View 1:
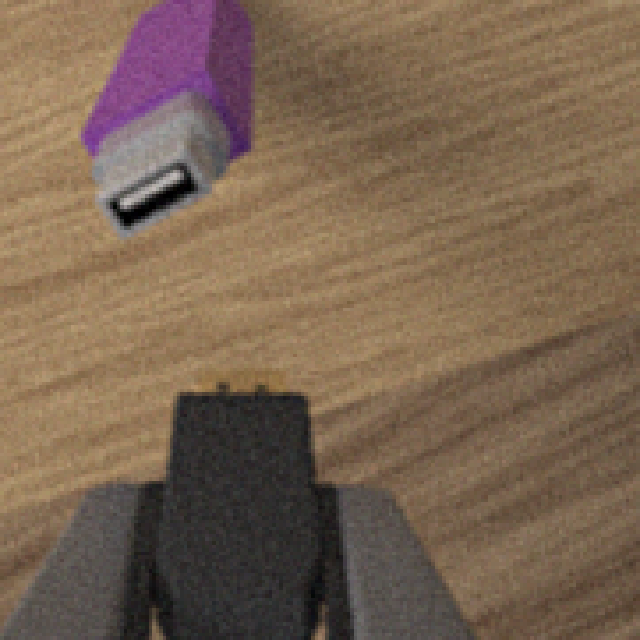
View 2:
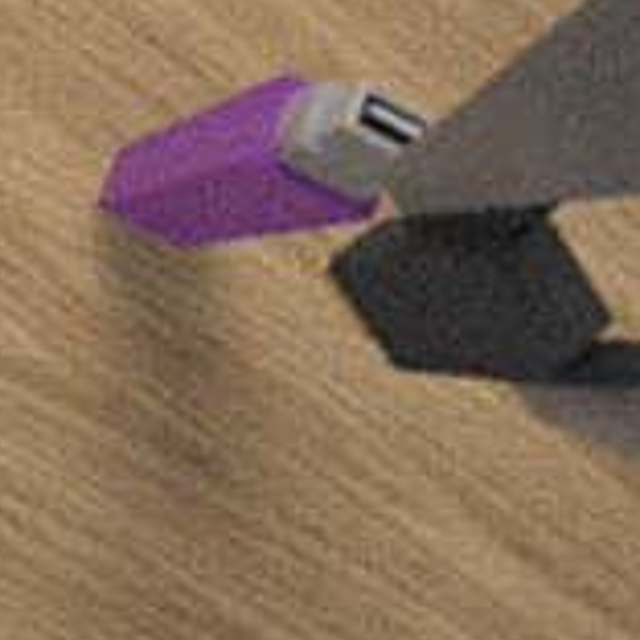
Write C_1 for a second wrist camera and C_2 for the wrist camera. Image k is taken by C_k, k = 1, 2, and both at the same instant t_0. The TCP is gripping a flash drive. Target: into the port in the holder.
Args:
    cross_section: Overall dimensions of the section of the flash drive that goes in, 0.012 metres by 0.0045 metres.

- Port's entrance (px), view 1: (153, 196)
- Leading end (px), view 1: (242, 383)
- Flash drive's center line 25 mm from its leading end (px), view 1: (240, 480)
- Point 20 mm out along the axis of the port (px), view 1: (141, 247)
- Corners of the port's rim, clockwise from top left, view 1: (106, 202), (183, 160), (200, 189), (124, 230)
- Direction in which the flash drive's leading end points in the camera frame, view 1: [-0.02, -0.35, 0.94]
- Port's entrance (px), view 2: (399, 127)
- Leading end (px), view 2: (351, 296)
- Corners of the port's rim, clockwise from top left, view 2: (368, 92), (440, 131), (428, 161), (356, 122)
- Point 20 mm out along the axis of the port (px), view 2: (463, 108)
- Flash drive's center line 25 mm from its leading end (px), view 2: (435, 294)
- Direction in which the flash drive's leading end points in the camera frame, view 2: [-0.41, 0.02, 0.91]
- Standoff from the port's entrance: 10 mm
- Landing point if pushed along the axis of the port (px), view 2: (323, 296)
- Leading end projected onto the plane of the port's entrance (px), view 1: (242, 351)
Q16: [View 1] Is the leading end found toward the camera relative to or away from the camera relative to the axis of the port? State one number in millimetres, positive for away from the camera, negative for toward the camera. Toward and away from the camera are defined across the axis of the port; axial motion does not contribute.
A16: +22
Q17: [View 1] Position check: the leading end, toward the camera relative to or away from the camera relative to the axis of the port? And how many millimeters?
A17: 22 mm away
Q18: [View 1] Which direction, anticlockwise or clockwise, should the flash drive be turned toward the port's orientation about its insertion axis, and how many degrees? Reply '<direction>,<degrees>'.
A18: anticlockwise,30
